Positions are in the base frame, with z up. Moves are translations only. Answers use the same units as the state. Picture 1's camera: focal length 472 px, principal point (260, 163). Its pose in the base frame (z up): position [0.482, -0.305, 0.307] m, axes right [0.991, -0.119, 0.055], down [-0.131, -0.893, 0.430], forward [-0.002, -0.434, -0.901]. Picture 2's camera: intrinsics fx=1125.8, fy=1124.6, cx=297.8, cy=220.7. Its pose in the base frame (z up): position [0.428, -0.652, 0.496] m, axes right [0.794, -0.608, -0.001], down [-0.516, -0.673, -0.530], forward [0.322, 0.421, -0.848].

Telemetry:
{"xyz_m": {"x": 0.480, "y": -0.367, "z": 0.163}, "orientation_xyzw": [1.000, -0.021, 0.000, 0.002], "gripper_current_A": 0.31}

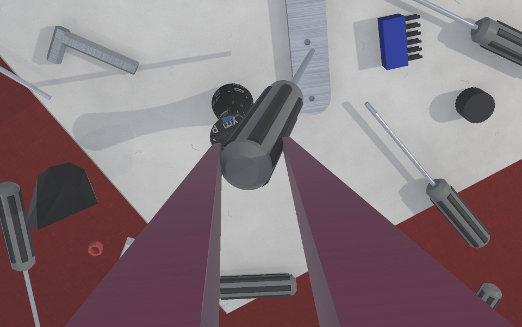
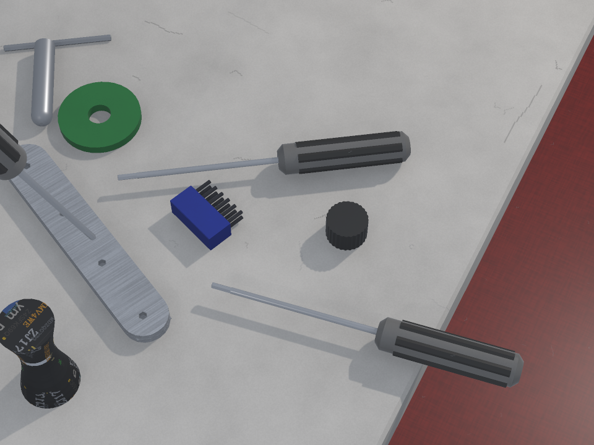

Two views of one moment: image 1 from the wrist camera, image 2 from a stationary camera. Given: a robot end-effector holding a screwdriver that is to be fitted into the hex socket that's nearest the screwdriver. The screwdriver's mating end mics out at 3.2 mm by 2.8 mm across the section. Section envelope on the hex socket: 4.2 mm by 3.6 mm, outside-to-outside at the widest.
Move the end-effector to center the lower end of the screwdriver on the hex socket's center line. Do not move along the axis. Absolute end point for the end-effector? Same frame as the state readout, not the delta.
{"x": 0.481, "y": -0.367, "z": 0.163}

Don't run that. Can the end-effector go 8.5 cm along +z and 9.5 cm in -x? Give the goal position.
{"x": 0.385, "y": -0.367, "z": 0.248}
